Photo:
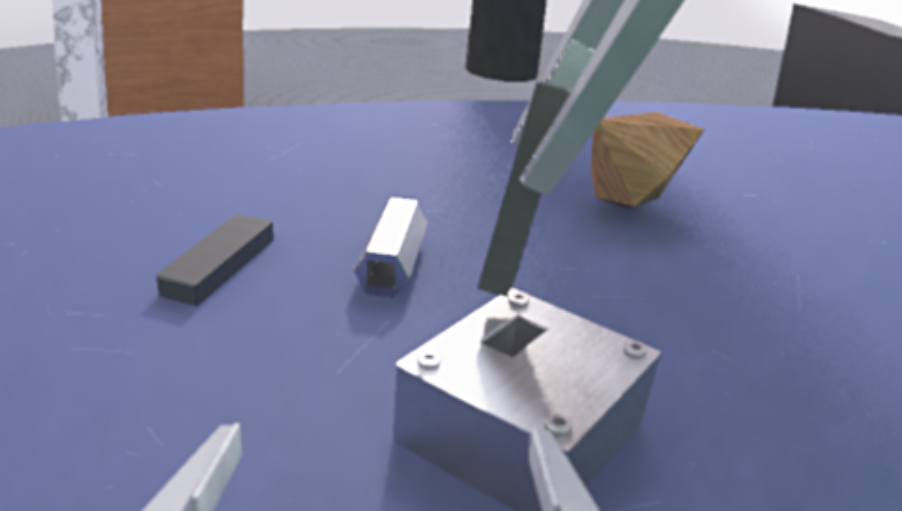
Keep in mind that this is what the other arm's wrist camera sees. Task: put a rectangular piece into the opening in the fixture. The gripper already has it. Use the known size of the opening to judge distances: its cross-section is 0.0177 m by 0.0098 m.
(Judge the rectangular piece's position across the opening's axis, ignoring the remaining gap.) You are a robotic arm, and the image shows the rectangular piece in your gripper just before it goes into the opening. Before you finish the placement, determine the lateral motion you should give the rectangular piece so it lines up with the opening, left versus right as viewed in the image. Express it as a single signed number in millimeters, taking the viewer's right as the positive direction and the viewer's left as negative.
+6.7 mm
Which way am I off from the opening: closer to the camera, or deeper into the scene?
Deeper into the scene.
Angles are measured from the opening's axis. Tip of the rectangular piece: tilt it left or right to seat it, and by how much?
Right by 8.9°
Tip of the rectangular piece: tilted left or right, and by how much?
Left by 8.9°
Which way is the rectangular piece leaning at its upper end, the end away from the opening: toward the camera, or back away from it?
Back away from it
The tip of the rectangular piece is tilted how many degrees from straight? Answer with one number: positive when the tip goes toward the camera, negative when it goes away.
+12.0°
